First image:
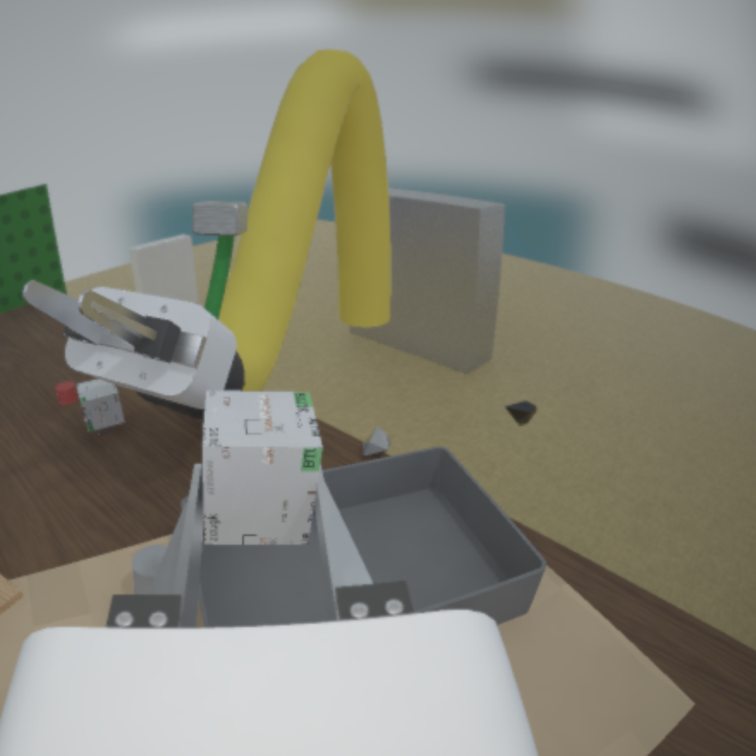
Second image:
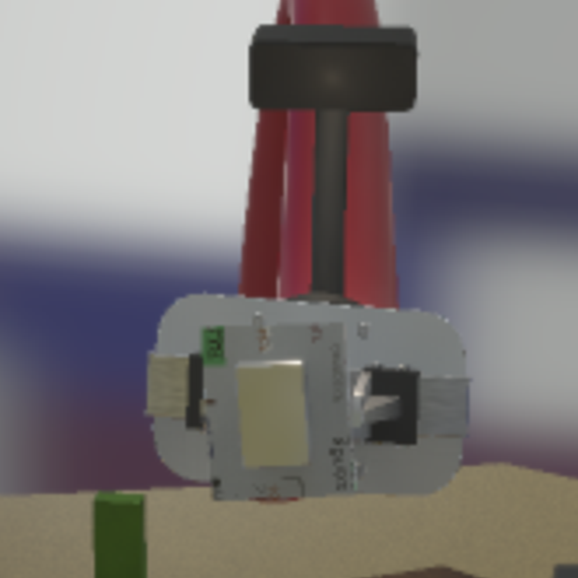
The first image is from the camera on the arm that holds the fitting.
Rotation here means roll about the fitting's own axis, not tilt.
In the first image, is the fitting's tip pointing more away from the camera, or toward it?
Away
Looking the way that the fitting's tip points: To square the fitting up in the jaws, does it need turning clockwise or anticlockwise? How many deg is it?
6 degrees anticlockwise
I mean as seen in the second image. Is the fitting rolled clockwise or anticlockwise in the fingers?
Anticlockwise
